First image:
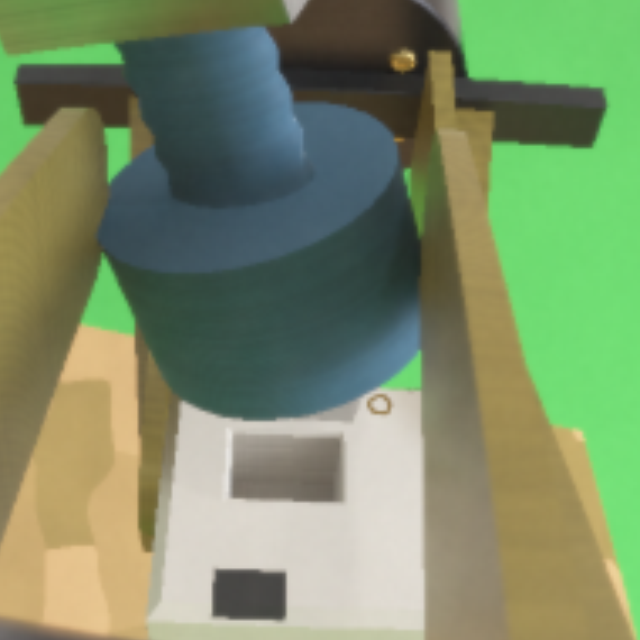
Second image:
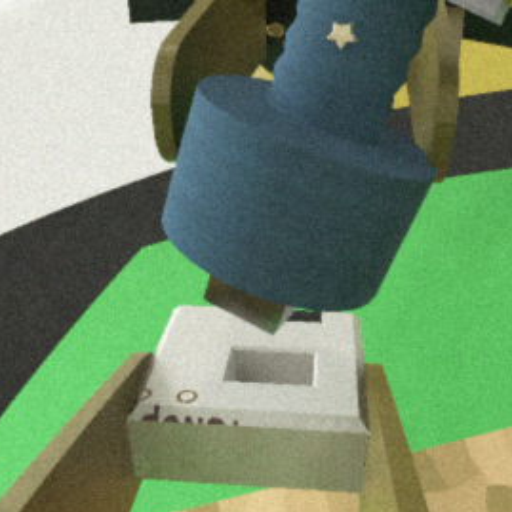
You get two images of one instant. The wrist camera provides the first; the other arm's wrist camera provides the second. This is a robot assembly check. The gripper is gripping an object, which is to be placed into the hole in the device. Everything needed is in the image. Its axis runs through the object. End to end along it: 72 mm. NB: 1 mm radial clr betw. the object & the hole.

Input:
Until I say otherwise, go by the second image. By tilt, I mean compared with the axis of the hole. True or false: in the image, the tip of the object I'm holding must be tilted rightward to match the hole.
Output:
True
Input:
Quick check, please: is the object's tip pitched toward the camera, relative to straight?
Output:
No
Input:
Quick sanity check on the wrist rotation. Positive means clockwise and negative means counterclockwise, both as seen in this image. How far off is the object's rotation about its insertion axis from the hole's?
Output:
18°
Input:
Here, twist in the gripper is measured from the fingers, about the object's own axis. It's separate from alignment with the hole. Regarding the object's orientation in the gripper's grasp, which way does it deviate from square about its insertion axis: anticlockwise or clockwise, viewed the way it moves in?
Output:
Clockwise
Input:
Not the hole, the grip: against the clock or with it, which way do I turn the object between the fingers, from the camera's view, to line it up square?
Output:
against
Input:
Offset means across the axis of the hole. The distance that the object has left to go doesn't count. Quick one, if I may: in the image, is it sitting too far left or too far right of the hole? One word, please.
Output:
left
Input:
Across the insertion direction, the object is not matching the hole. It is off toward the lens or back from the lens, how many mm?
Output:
Toward the lens, 1.9 mm.
